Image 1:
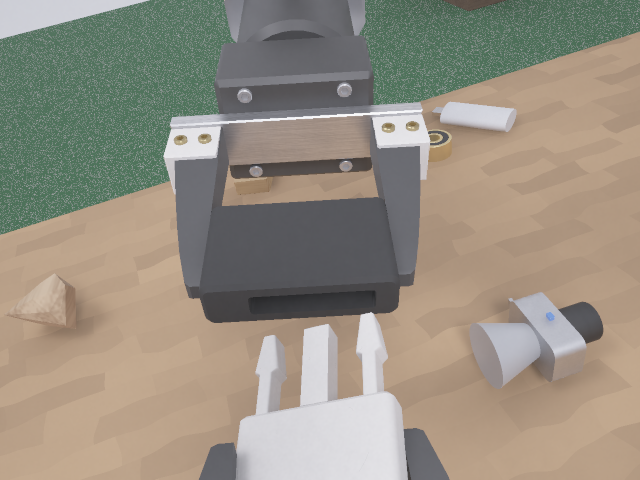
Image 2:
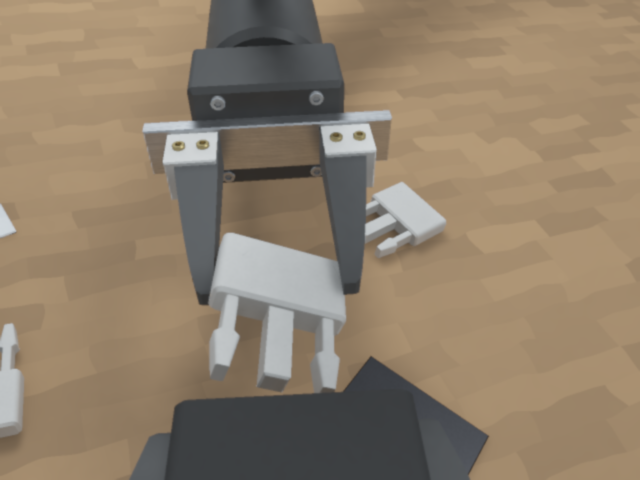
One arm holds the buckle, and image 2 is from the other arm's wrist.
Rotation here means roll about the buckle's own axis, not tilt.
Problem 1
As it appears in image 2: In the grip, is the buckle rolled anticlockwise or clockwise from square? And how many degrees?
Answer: 21 deg clockwise
